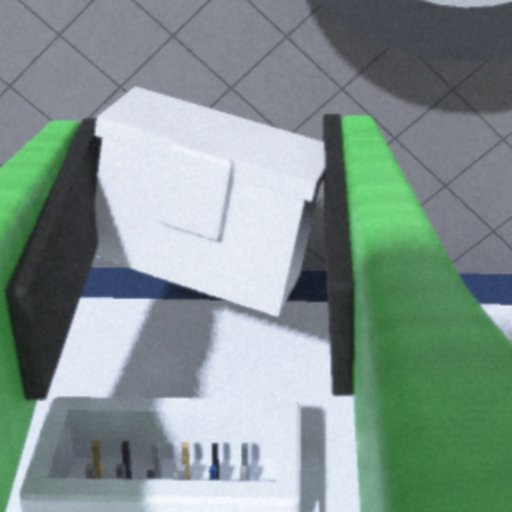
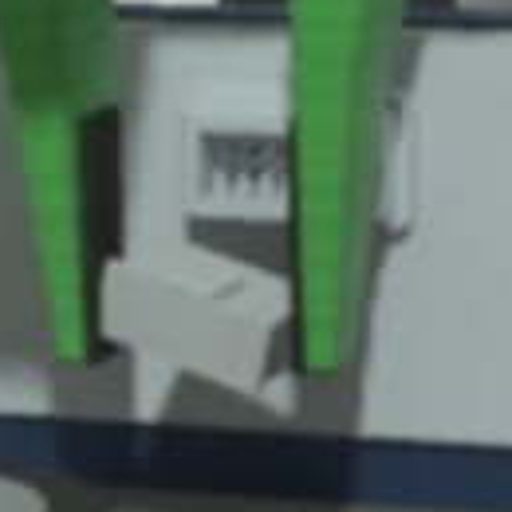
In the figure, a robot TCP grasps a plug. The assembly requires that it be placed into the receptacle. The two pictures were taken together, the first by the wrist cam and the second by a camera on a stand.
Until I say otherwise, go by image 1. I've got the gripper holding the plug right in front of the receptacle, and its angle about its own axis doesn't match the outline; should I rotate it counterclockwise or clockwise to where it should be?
Rotate it 15° counterclockwise.

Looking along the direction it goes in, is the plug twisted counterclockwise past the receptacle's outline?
No.

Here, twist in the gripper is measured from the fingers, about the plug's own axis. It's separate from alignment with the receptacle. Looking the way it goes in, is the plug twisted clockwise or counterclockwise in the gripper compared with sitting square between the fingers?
It's twisted clockwise in the gripper.

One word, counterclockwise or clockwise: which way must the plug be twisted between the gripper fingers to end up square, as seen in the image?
counterclockwise

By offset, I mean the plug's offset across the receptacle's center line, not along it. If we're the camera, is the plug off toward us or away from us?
away from us

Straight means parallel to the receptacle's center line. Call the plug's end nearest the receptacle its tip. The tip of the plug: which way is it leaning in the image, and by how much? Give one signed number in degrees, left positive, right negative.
10°

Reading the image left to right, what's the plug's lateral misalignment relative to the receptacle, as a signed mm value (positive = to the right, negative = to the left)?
+3.7 mm
